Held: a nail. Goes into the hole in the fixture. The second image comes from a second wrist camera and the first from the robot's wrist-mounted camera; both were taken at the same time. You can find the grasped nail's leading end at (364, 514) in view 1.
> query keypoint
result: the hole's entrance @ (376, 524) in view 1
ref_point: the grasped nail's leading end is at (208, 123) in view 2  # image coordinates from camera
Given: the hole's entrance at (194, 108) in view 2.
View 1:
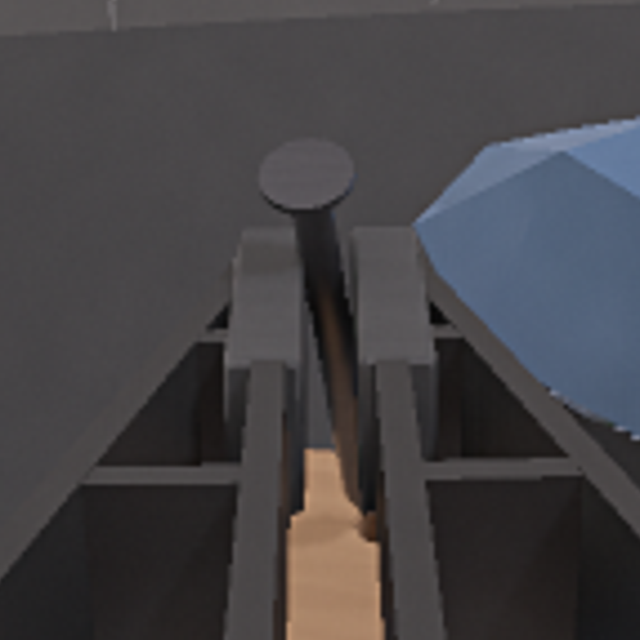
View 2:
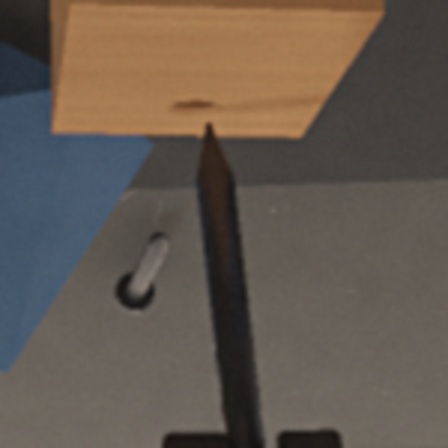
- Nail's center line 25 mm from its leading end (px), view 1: (344, 394)
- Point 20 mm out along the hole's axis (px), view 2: (198, 301)
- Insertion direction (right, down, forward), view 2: [-0.02, -1.00, 0.09]
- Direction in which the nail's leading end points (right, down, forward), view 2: [-0.11, -0.98, 0.17]
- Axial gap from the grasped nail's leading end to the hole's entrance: 1.4 mm
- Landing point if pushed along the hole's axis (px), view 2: (208, 109)
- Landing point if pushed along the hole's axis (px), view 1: (364, 521)

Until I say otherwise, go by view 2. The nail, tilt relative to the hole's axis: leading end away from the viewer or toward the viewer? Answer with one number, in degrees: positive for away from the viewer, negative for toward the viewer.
+4.6

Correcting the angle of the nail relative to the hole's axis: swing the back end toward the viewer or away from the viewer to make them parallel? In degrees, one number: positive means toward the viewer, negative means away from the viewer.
-4.6

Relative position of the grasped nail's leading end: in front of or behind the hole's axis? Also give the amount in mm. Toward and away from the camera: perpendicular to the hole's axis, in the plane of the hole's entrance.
0.4 mm behind

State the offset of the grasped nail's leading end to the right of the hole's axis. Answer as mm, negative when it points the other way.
+1.4

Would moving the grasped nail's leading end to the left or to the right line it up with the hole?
Left

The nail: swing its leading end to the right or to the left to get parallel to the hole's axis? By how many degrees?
5.3° right

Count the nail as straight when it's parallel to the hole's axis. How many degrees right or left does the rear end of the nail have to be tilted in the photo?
5.3° left.

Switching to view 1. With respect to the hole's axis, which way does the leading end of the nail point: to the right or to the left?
Right
